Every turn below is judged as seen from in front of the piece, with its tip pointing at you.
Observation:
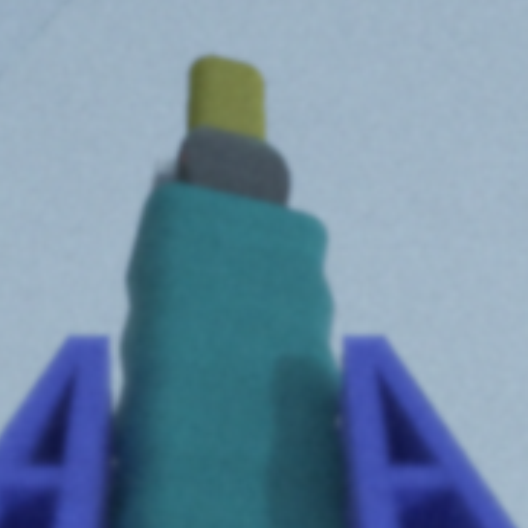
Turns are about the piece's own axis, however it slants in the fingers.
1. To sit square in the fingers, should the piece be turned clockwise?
yes

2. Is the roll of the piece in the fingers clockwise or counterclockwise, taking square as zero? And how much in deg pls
counterclockwise, 14°
